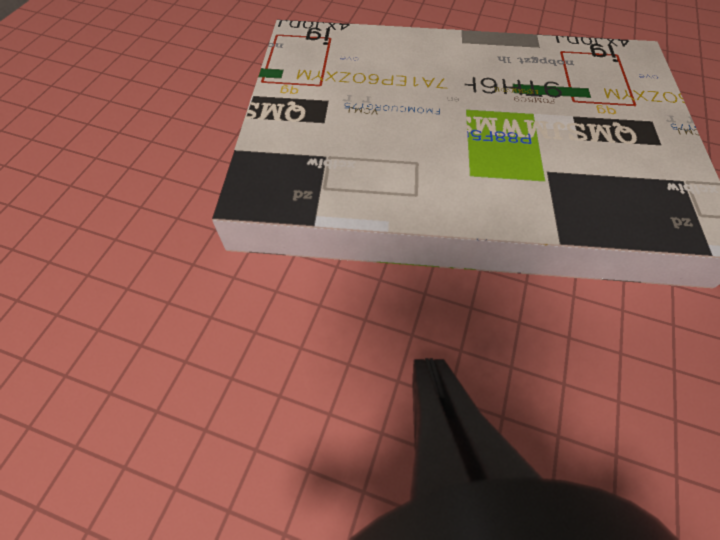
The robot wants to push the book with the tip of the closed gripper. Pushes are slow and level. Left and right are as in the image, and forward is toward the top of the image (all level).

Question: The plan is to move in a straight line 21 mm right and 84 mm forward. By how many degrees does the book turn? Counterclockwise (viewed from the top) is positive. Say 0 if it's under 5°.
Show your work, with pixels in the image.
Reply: The push goes from (428, 370) to (464, 167).
In the image, it goes mostly up.
The center of mass is at (464, 135). Projected to the push's height, it's at (467, 125).
The push's line passes through the center of mass.
Pushing up, through the center of mass, slides it with almost no turn.
Answer: 0

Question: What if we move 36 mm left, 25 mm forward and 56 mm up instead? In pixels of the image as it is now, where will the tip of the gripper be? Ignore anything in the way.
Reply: (290, 180)
